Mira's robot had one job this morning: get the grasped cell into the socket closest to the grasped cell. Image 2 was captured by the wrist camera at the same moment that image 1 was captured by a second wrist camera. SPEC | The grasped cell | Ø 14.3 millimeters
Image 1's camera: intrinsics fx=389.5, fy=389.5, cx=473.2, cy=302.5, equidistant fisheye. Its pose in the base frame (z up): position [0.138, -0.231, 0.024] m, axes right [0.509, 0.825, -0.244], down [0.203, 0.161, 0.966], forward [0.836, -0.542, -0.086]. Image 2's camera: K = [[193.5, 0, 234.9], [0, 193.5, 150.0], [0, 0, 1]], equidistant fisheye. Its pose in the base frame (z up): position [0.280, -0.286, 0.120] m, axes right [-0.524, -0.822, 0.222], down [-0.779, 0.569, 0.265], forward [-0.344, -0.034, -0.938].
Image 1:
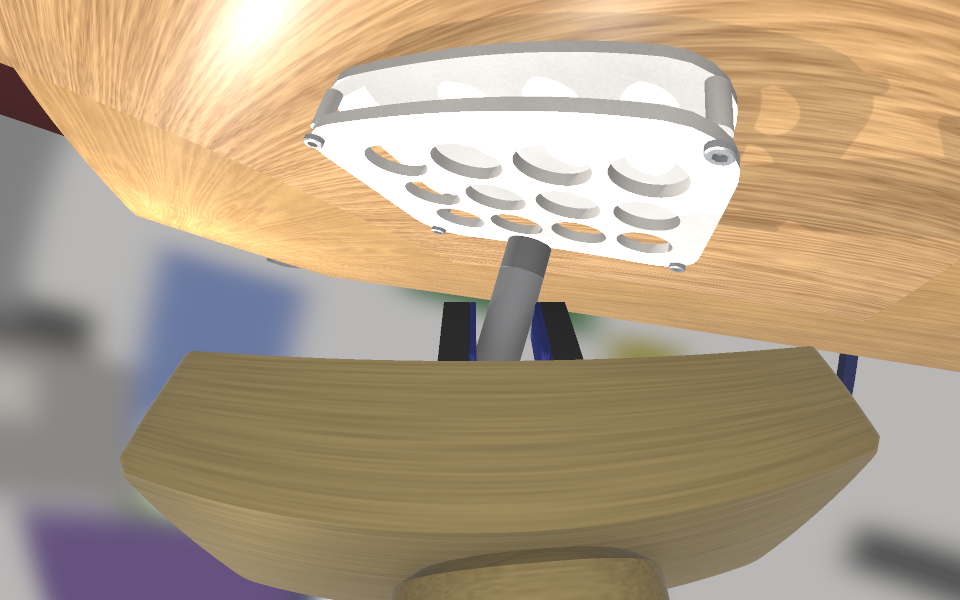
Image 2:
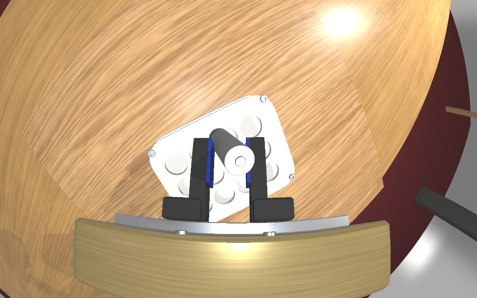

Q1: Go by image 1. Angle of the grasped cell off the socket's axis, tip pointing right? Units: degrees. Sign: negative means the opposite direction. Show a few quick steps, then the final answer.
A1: Tip at (530, 243)
30 mm back along its center line: (504, 333)
If it were straight, that would be at (508, 334)
The difference has a component of 4.3 px left
At about 3.21 px/mm, that's 4.3 / 3.21 = 1.3 mm
Its rear end leans asin(1.3 / 30) = 2° that way, so its tip points right
Answer: +2

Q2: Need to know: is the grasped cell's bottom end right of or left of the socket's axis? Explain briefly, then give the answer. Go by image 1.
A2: Tip at (530, 243), socket at (516, 224)
Gap along the axis ≈ 4.3 mm
Pushed straight in, it lands at (533, 230)
Its miss has a component of 17.6 px right
Scale that way ≈ 3.12 px/mm
Offset = 17.6 / 3.12 = 5.6 mm
Answer: Right

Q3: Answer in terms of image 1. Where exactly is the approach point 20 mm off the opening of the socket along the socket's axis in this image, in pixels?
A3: (501, 284)

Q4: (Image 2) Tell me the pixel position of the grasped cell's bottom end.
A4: (219, 138)

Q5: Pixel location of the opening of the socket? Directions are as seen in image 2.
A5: (226, 139)

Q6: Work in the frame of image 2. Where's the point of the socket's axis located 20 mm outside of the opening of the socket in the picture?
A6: (232, 146)

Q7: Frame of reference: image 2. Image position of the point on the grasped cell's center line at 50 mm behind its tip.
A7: (240, 161)

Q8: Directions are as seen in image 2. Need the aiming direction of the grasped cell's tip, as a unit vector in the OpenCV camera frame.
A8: [-0.27, -0.26, 0.93]

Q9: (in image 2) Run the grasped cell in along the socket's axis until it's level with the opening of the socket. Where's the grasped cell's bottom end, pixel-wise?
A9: (218, 136)
